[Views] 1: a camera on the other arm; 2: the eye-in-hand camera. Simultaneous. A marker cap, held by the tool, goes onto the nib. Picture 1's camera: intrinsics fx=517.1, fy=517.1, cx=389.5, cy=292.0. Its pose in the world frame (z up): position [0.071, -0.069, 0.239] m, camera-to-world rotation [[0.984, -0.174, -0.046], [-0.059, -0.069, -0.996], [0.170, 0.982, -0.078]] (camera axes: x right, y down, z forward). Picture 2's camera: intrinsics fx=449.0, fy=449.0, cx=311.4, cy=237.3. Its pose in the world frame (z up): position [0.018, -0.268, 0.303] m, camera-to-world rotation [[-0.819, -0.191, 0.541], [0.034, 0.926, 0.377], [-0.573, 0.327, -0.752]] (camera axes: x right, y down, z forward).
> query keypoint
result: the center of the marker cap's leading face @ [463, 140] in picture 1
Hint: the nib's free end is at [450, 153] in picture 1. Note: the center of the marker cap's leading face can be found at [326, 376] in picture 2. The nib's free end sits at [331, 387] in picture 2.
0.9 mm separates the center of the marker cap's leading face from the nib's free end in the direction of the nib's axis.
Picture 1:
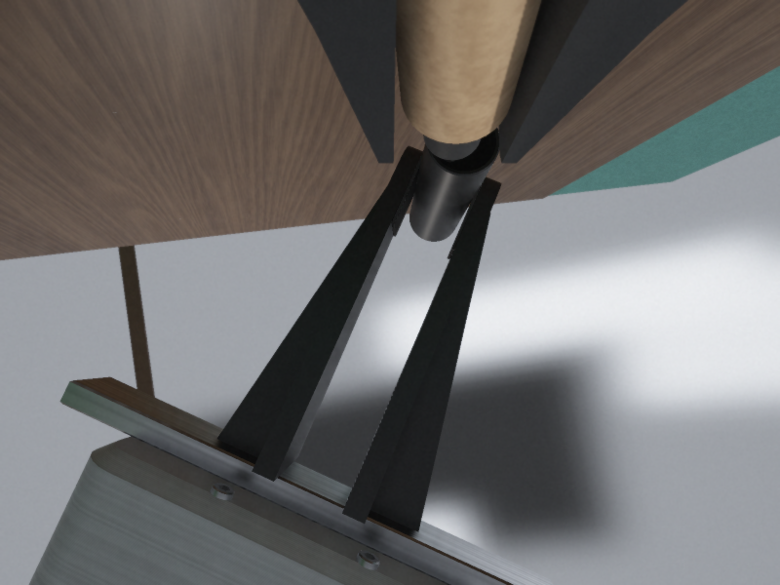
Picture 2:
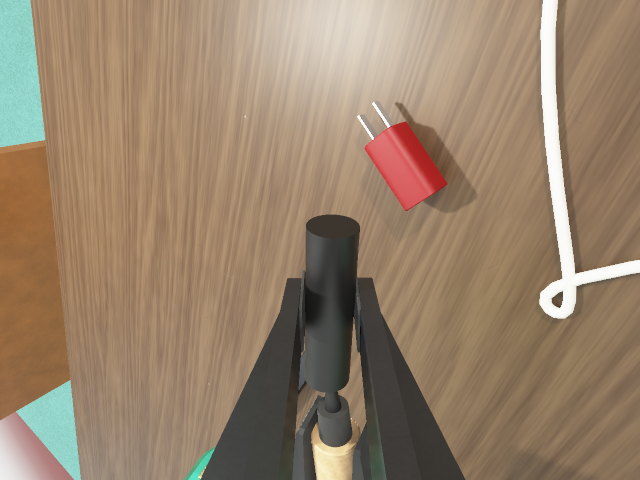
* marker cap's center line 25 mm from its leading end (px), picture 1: [446, 183]
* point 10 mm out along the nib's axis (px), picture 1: [448, 174]
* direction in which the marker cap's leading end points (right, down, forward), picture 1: [0.03, -0.14, -0.99]
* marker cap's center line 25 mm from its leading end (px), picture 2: [329, 315]
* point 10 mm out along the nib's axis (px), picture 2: [328, 363]
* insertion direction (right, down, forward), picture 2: [0.09, 0.88, 0.46]
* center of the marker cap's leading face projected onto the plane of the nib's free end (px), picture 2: [327, 378]
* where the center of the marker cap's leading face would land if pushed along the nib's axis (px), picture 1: [464, 137]

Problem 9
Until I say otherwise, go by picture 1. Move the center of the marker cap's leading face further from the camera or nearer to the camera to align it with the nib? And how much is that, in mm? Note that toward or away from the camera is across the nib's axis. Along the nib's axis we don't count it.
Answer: 3.6 mm nearer

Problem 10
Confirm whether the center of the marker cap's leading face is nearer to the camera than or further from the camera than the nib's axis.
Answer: further

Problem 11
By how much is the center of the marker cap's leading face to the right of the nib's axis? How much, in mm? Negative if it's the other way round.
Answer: 2.3

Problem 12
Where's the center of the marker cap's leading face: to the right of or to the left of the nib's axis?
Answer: right

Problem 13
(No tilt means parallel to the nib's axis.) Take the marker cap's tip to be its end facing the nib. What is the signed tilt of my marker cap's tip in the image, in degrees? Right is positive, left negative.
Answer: 6°

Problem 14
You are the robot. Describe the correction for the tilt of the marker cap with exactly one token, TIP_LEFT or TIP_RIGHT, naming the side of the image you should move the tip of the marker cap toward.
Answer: TIP_LEFT

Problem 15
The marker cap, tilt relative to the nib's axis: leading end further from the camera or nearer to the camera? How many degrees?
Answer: 1 deg nearer
